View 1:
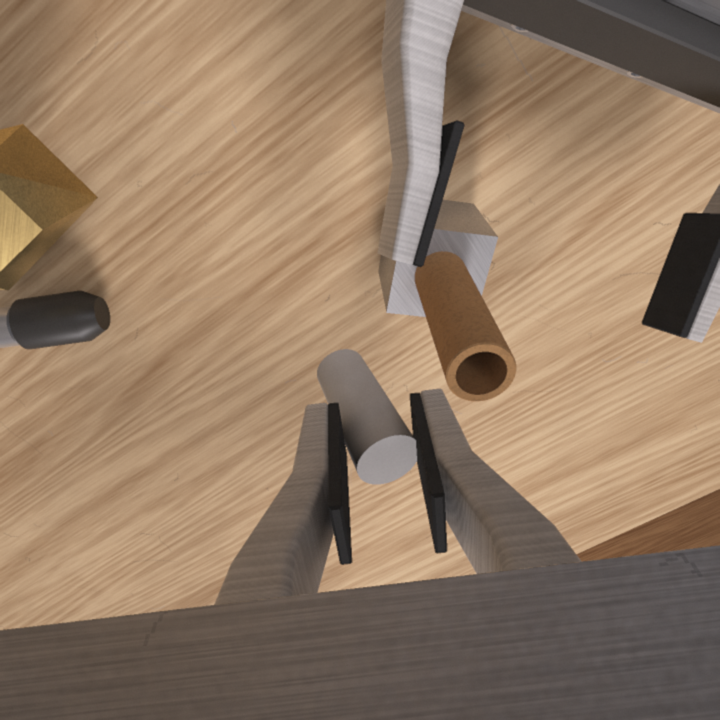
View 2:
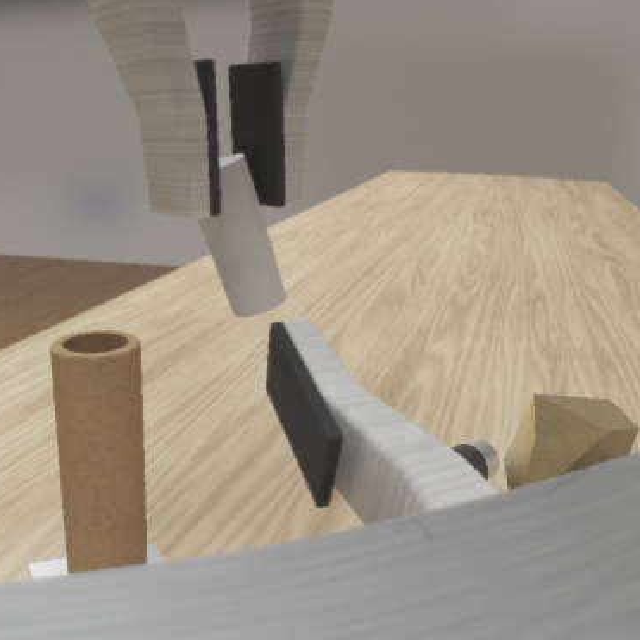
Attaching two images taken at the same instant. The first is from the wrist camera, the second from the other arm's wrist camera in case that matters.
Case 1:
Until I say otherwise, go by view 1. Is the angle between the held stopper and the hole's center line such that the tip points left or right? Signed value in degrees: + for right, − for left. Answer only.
-15
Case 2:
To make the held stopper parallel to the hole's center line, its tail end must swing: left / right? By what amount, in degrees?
Left, 15°
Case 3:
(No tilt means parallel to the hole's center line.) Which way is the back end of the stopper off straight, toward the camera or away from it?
Away from the camera, by 9°.
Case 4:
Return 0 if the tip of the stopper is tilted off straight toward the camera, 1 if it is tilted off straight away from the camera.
0
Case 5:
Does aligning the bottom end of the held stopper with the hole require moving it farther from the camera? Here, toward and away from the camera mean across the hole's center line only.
Yes
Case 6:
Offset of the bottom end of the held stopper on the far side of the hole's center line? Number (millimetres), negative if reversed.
-13
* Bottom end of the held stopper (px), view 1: (340, 369)
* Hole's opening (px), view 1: (481, 373)
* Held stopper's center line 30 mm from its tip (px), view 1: (386, 455)
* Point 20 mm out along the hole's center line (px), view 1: (501, 422)
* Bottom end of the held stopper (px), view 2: (259, 304)
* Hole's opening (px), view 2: (95, 342)
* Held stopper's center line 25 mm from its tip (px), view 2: (222, 194)
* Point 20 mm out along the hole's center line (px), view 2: (89, 244)
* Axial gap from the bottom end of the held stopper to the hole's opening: 4 mm
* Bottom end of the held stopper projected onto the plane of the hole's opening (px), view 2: (259, 320)
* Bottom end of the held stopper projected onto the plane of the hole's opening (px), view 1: (340, 361)
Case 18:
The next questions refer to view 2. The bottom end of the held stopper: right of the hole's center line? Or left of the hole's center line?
Right
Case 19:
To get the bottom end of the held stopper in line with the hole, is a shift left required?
Yes
